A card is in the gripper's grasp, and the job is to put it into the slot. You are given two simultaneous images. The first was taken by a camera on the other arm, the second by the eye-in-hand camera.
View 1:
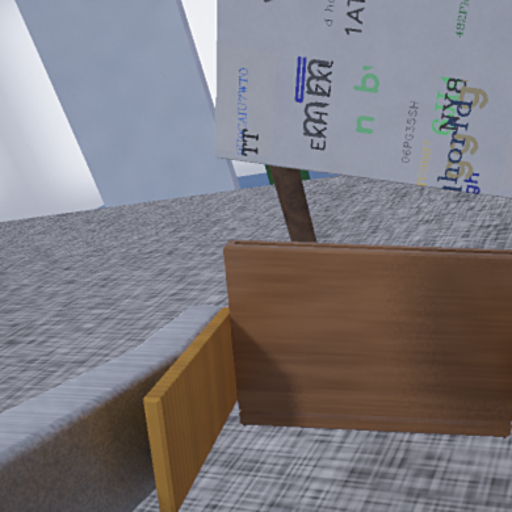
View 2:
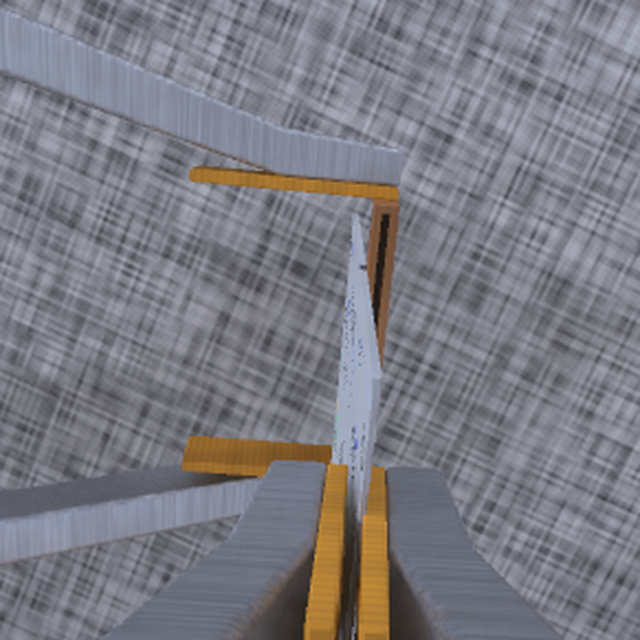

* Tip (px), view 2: (342, 363)
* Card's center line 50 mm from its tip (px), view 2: (346, 475)
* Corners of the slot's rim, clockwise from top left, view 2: (381, 217), (389, 218), (360, 482), (353, 481)

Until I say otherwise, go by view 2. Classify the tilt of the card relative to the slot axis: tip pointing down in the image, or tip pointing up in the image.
Up

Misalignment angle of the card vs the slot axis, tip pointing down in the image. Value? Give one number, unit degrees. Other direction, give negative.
-6

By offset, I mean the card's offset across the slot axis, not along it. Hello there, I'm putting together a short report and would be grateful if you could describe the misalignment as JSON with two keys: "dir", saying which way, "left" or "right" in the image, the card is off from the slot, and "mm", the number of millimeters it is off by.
{"dir": "left", "mm": 5}
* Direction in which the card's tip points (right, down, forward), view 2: [0.00, -0.50, 0.86]

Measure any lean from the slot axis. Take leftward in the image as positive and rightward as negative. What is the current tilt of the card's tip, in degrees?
2°

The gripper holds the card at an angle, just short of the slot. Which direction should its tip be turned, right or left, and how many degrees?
Right, 2 degrees
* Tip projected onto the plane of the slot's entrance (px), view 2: (344, 350)
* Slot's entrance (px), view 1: (381, 248)
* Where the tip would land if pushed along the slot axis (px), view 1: (375, 257)
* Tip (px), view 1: (378, 180)
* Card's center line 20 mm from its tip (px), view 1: (397, 40)

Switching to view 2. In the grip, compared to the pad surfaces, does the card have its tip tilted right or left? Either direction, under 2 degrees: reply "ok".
Left

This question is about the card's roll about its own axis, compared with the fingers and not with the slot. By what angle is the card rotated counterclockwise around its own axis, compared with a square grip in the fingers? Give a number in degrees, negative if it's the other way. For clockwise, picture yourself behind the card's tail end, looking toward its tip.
-2
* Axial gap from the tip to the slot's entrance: 13 mm
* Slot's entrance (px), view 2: (370, 357)
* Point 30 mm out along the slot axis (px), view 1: (390, 62)

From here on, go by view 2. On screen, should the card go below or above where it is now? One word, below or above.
below

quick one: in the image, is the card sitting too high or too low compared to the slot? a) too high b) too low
a
